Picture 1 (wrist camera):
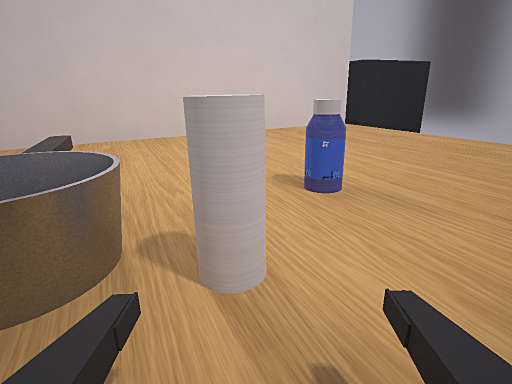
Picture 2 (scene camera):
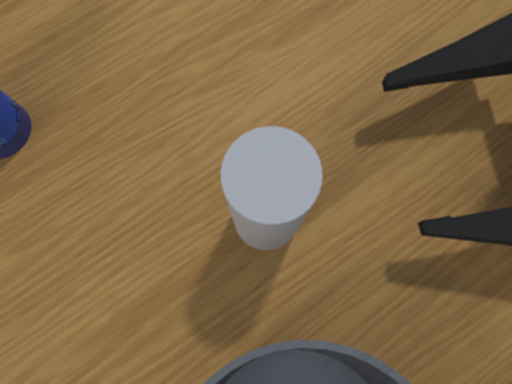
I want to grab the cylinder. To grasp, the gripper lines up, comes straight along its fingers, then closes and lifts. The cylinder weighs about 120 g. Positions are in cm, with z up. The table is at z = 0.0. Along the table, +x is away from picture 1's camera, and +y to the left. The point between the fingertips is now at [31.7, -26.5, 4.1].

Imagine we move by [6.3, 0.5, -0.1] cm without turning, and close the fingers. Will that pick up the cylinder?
No.

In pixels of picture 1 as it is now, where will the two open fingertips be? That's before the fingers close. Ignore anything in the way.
[174, 223] and [324, 220]

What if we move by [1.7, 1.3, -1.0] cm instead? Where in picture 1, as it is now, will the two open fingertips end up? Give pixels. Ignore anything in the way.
[124, 295] and [328, 292]

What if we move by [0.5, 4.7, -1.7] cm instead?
[20, 333] and [239, 330]

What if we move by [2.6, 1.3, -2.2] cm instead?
[137, 305] and [321, 303]

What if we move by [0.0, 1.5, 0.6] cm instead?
[88, 287] and [336, 283]
